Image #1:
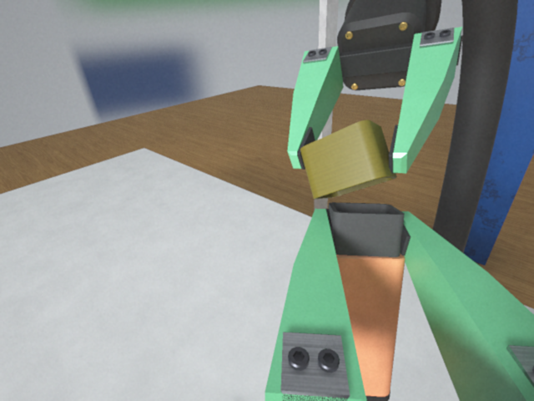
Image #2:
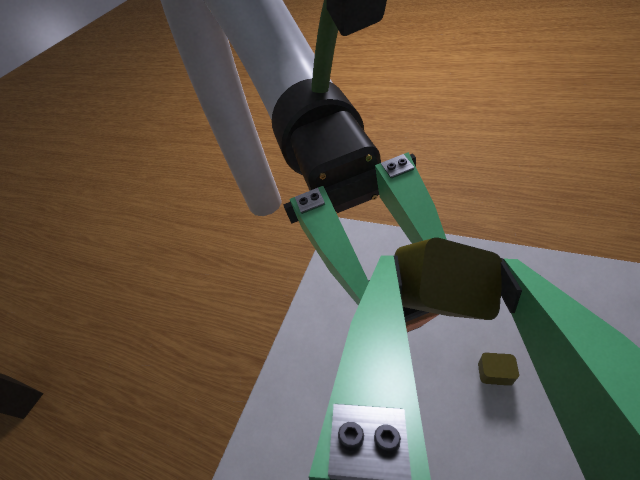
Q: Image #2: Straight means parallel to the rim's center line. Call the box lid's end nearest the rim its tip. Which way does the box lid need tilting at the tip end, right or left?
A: Right
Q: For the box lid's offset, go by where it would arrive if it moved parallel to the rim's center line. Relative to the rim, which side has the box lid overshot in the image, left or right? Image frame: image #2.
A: Right
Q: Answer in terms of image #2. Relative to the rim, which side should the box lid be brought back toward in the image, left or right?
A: Left
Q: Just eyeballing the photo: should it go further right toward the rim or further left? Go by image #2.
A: It should go further left.
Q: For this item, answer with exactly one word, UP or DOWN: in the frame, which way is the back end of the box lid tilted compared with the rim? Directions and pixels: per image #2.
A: DOWN
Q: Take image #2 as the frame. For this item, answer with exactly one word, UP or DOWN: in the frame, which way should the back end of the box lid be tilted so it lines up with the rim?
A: UP
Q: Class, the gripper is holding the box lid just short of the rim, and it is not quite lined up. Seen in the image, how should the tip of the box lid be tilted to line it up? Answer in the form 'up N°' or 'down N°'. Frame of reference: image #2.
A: down 10.4°
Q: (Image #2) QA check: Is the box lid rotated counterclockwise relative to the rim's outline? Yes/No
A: No
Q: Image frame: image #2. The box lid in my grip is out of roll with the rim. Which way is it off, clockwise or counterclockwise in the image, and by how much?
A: Clockwise, by 31.1°.
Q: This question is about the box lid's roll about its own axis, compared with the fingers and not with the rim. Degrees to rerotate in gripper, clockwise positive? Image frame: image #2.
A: -8.8°
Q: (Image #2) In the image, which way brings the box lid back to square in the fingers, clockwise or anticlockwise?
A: anticlockwise
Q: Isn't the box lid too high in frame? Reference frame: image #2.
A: Yes
